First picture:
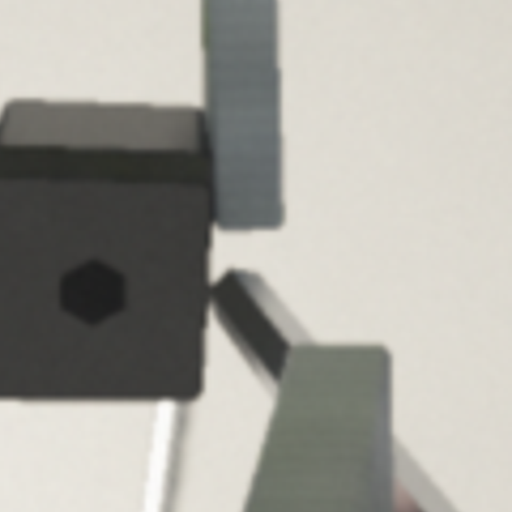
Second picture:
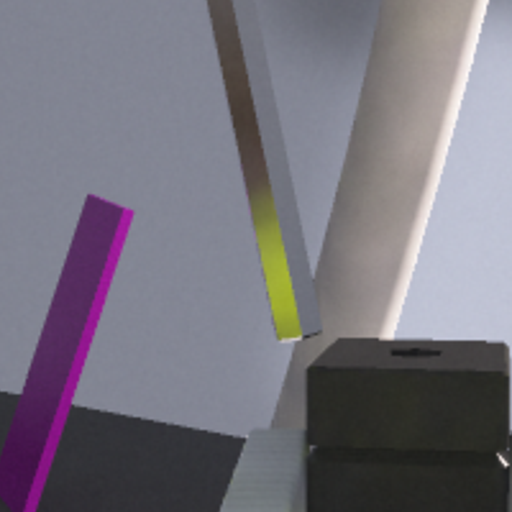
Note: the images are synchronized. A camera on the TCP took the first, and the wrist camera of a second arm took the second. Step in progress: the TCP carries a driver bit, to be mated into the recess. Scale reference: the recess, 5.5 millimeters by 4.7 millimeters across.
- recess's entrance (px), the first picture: (93, 292)
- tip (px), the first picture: (235, 293)
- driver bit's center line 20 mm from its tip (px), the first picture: (311, 392)
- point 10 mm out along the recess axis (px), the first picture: (88, 341)
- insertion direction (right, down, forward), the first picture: [-0.18, -0.23, 0.95]
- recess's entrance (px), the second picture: (414, 352)
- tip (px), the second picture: (300, 337)
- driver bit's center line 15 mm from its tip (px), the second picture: (265, 173)
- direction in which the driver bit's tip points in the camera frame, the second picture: [0.19, 0.98, 0.09]
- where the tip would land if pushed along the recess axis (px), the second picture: (300, 351)
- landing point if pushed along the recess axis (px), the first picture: (234, 287)
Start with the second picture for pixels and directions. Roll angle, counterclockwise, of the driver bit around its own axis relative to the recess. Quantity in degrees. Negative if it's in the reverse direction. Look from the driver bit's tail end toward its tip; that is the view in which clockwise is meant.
16.8
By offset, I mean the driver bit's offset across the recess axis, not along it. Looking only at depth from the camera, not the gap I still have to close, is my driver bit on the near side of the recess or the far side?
It's on the far side.
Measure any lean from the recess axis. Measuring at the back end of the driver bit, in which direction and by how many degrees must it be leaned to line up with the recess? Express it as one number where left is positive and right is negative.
-11.9°
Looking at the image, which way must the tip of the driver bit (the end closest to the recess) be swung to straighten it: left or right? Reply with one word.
left
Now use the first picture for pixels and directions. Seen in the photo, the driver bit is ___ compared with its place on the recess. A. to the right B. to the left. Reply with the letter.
A
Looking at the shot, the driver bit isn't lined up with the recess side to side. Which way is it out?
Right
